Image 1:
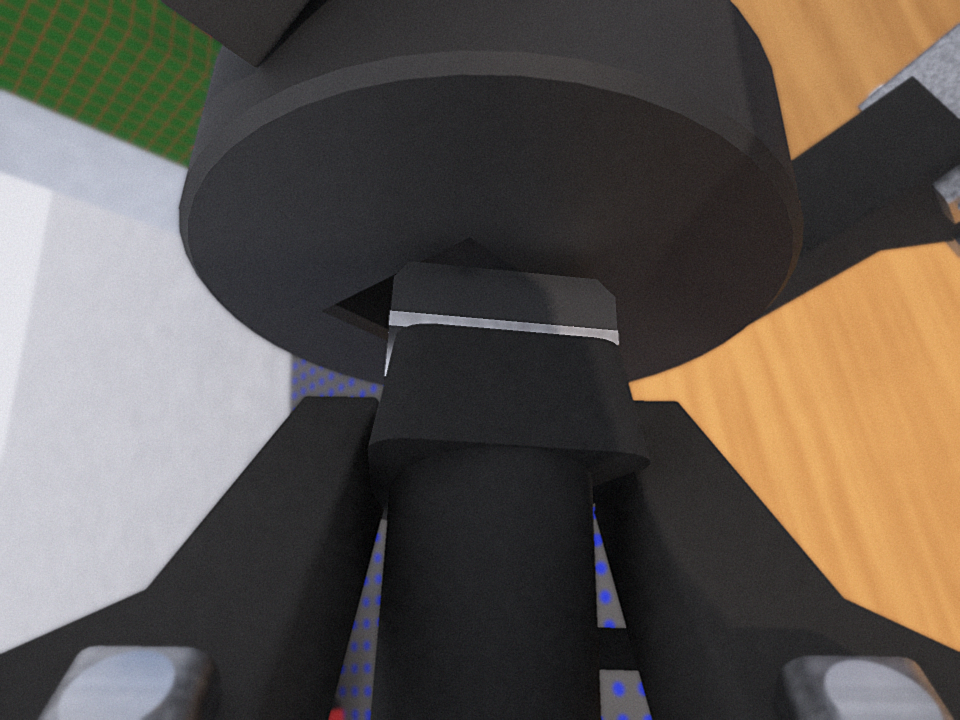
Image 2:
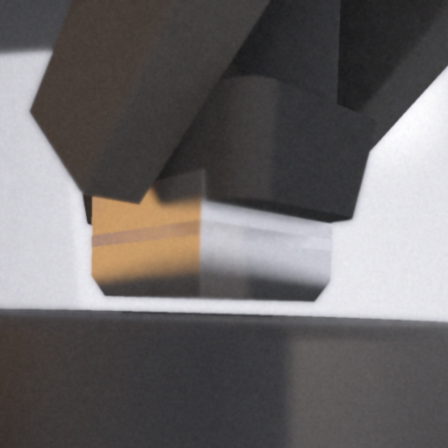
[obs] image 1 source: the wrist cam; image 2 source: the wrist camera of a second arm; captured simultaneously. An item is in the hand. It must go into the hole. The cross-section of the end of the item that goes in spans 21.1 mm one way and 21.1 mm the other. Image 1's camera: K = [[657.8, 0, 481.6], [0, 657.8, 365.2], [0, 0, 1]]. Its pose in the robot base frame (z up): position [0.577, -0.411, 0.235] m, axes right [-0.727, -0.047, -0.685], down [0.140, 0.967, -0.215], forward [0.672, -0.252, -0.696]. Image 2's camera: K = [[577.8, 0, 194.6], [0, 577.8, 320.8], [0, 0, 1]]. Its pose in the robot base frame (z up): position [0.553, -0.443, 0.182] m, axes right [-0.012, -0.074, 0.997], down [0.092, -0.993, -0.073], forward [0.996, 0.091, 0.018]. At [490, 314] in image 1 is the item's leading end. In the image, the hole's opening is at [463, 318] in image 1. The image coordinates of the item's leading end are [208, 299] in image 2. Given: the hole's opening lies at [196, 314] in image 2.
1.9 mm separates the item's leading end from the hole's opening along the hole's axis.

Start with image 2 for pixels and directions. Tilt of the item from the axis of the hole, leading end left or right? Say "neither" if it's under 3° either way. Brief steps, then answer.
Leading end at [208, 299]
20 mm back along its center line: [212, 137]
If it were straight, that would be at [212, 137]
The difference has a component of 0.0 px left
At about 8.12 px/mm, that's 0.0 / 8.12 = 0.0 mm
Its rear end leans asin(0.0 / 20) = 0° that way
=> neither
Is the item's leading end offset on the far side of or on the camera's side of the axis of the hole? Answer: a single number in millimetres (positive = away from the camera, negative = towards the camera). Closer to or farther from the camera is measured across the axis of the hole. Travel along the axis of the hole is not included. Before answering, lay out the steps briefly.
Image 2: leading end at [208, 299], hole at [196, 314]
Image 1: leading end at [490, 314], hole at [463, 318]
Let g be the gap along the axis, d the offset away from image 2's camera, and s the offset to the right in image 2
s ≈ 1.5 mm
In image 2 it looks 1.8 mm out along the axis: 1.0 g + 0.01 d = 1.8
In image 1 it looks 3.0 mm across the axis (right is positive): -0.72 d - 0.7 s = 3.0
Solving: g = 1.9 mm, d = -5.6 mm
=> -5.6
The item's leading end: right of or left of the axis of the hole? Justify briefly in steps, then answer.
Leading end at [208, 299], hole at [196, 314]
Gap along the axis ≈ 1.9 mm
Pushed straight in, it lands at [207, 315]
Its miss has a component of 11.5 px right
Scale that way ≈ 7.74 px/mm
Offset = 11.5 / 7.74 = 1.5 mm
=> Right
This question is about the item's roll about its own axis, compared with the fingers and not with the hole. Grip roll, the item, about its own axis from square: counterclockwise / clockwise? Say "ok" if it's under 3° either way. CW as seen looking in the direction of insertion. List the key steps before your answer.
Across its leading end, its midline runs from [147, 297] to [259, 301]
Square in the fingers, that would run from [153, 297] to [252, 301]
So it's rolled about 7° clockwise
=> Clockwise
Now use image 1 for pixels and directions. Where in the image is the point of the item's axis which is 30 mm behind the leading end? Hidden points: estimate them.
[483, 602]
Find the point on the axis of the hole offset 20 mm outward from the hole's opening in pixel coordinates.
[456, 485]
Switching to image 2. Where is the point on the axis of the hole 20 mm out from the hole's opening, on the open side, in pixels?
[200, 163]
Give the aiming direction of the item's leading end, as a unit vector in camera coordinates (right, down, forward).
[-0.03, 1.00, 0.03]
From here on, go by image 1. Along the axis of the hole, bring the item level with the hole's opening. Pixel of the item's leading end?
[491, 299]
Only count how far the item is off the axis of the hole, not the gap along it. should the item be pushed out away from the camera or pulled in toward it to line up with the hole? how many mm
pushed out away from the camera, 4.9 mm
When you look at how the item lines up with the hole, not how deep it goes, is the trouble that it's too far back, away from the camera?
No
